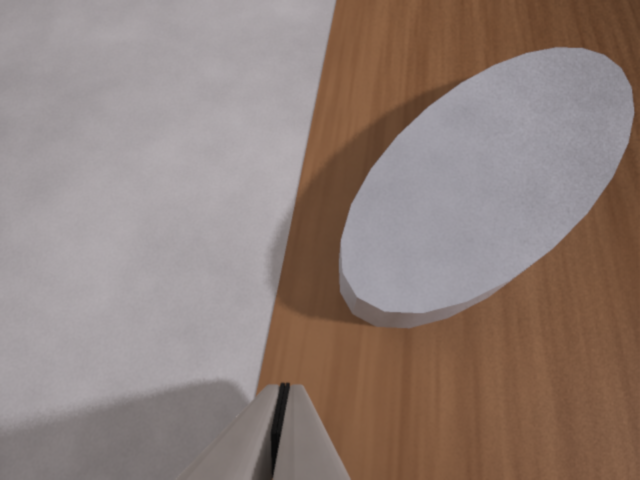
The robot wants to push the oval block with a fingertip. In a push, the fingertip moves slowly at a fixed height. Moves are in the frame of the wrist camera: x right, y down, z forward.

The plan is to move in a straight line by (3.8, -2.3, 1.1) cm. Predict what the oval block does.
It slides along with almost no turn.

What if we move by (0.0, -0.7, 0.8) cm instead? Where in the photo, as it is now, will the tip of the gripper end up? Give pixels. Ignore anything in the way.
(288, 365)

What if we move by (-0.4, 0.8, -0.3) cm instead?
(268, 437)

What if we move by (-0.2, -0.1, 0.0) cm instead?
(278, 398)
